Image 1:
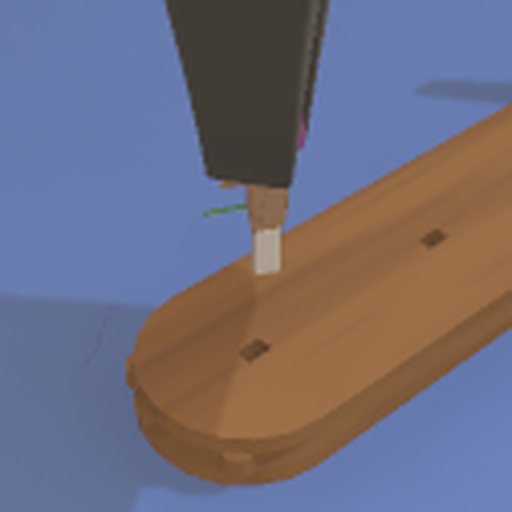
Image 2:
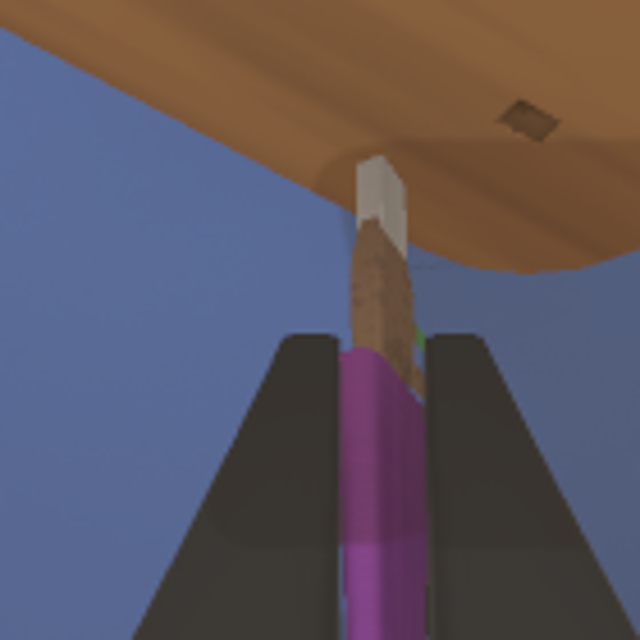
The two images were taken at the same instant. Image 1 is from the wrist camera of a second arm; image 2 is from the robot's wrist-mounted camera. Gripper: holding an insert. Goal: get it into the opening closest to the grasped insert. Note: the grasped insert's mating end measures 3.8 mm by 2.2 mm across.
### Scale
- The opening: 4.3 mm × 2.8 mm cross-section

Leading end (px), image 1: [265, 268]
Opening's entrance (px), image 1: [253, 349]
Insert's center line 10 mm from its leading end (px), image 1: [266, 215]
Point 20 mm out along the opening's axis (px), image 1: [256, 240]
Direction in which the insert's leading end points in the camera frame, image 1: [-0.03, 0.86, 0.51]
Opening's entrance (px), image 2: [529, 122]
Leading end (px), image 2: [380, 174]
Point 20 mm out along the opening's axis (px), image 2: [546, 310]
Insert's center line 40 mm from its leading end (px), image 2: [385, 615]
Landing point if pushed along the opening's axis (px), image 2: [380, 131]
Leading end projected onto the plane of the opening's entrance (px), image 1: [264, 294]
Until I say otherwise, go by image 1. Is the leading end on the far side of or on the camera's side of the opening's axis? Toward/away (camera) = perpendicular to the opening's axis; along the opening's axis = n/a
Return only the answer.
Far side
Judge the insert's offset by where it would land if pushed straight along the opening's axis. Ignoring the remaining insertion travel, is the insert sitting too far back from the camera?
Yes.
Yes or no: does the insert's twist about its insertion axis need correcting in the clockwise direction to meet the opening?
No
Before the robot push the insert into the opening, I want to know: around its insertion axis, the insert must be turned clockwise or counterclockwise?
Counterclockwise
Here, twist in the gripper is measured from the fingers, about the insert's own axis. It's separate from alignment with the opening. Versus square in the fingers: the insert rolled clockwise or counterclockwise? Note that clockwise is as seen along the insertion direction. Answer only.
Counterclockwise
